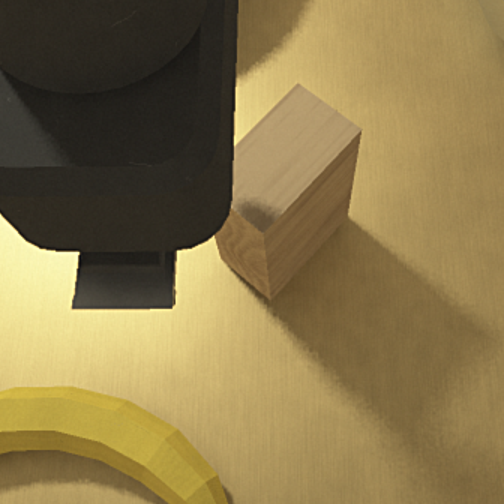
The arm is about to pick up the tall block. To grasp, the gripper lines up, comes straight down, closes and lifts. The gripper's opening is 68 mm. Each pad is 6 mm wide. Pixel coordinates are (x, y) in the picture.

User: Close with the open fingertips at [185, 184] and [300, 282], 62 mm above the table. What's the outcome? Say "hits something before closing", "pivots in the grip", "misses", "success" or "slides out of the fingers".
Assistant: success
